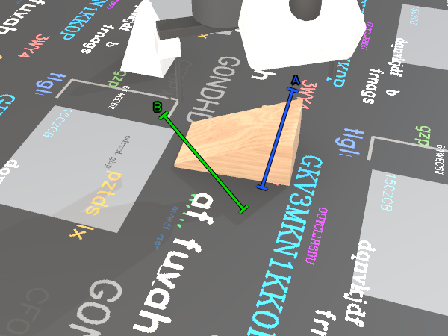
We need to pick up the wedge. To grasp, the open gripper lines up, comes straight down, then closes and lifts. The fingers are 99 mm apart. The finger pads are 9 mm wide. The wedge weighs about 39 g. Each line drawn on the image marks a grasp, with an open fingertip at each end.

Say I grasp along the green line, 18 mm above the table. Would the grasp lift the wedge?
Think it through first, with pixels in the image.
Open fingertips: [163, 115] and [243, 209]
Way in: clear.
Between the pads: nothing. They close 7 mm short of it.
Answer: No
